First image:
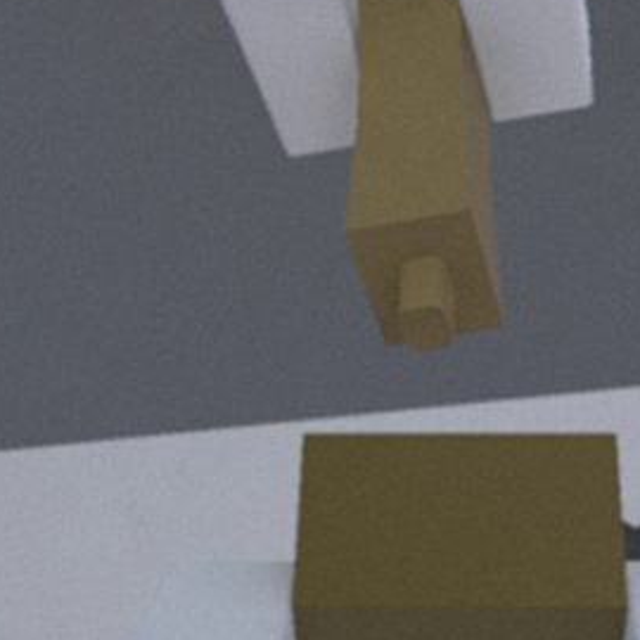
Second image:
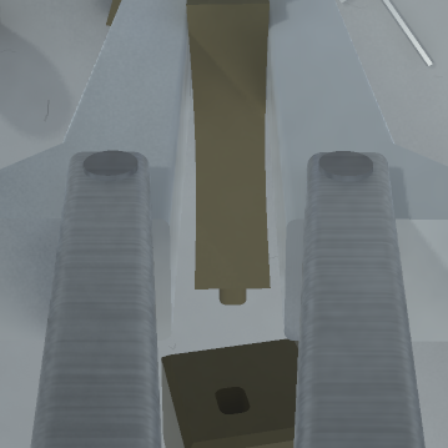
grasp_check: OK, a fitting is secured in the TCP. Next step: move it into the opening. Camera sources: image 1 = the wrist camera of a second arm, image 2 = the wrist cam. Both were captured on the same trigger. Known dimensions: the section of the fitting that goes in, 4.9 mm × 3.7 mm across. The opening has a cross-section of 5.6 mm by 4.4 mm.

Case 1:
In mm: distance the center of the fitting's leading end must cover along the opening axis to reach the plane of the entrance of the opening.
17.2 mm
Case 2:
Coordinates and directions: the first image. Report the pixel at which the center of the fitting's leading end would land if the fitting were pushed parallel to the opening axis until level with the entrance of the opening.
(424, 500)
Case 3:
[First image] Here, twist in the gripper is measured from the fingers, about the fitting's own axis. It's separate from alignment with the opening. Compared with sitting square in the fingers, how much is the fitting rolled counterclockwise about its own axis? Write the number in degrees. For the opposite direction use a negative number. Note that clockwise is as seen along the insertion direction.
0
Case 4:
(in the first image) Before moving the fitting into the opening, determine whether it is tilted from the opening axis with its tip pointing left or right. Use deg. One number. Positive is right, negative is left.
1
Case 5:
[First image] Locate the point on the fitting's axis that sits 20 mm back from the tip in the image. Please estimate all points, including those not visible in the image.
(426, 156)
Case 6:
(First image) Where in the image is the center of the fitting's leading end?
(426, 328)
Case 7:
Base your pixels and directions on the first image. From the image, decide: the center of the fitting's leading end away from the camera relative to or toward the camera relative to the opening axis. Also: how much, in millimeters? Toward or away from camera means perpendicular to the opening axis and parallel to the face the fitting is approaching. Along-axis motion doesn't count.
0.1 mm away
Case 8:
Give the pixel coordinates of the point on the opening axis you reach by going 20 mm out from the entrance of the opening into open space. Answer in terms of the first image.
(425, 301)
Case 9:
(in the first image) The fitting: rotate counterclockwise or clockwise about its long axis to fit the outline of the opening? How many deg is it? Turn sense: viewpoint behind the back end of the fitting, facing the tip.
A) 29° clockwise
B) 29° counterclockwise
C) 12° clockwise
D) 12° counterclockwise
D
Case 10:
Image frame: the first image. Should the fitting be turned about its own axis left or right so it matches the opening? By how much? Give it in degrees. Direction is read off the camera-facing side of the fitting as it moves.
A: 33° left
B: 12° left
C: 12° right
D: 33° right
C
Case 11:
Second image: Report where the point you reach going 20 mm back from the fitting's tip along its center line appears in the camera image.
(230, 163)
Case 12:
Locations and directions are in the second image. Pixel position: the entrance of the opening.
(232, 400)
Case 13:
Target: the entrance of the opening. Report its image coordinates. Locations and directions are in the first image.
(422, 499)
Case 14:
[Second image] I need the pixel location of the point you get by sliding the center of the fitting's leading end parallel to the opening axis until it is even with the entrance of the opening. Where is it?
(233, 399)
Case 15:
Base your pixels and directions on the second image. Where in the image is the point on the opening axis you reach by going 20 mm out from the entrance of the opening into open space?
(232, 278)
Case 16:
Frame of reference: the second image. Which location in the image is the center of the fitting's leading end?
(232, 295)
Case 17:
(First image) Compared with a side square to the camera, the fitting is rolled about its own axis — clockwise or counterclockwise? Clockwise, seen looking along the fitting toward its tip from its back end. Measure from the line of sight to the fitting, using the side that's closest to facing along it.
clockwise
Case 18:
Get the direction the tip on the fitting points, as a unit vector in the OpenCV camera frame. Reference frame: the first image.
[0.01, 0.78, -0.63]
